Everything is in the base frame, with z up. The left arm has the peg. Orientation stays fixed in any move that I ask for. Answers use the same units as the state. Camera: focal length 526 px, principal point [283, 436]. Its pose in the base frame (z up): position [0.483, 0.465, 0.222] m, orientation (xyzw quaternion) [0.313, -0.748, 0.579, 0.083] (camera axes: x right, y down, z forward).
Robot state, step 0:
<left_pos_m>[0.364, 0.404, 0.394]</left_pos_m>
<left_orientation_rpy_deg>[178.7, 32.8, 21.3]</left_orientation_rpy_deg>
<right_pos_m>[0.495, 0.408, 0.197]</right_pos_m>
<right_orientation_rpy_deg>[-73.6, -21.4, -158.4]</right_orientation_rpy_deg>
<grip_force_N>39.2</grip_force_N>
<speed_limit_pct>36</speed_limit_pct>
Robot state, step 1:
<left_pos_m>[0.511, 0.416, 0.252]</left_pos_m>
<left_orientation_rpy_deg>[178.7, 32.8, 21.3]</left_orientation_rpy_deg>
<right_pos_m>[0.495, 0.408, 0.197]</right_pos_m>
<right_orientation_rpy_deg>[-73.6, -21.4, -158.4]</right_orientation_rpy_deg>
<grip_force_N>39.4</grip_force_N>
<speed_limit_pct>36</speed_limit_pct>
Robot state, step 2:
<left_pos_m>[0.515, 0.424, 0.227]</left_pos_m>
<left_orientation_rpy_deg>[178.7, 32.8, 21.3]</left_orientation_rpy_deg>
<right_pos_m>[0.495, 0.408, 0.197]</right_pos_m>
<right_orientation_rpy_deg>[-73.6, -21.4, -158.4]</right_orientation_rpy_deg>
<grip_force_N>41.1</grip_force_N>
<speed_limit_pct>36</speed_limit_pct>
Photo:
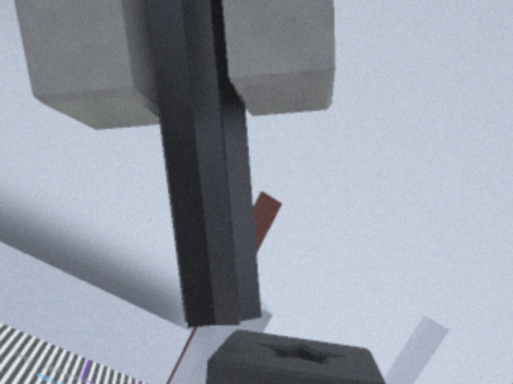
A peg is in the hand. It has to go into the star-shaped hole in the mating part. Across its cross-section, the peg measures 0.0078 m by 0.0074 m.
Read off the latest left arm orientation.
[178.7, 32.8, 21.3]
